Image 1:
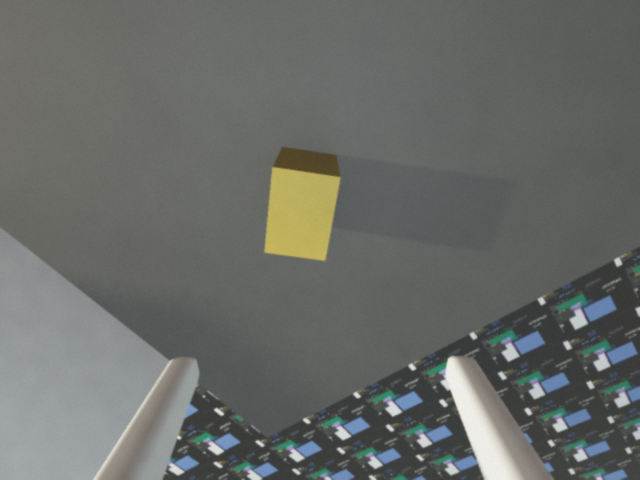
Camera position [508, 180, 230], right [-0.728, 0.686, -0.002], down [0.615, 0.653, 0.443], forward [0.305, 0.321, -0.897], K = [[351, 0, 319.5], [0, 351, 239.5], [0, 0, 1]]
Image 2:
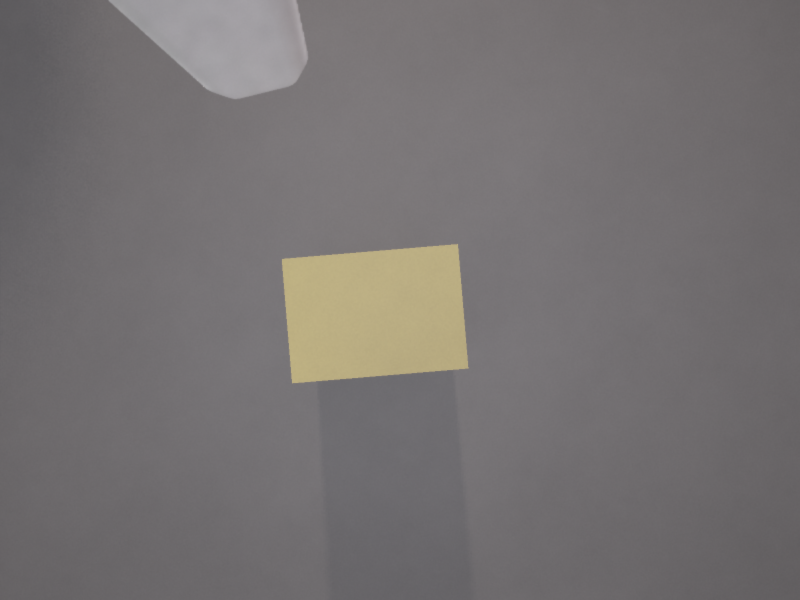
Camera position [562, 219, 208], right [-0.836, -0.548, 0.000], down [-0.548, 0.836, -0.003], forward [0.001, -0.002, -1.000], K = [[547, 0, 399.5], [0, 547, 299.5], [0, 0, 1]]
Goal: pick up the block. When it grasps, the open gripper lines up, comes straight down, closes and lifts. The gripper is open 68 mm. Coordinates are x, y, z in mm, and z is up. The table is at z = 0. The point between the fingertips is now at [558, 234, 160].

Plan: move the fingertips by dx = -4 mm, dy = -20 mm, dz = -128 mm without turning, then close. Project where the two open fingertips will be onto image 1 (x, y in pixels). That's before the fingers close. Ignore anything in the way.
[244, 175] and [361, 174]

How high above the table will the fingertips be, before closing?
31 mm

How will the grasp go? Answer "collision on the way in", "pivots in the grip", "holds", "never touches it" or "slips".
holds

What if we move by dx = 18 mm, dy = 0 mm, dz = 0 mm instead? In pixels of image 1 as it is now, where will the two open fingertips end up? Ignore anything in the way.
[159, 398] and [394, 397]
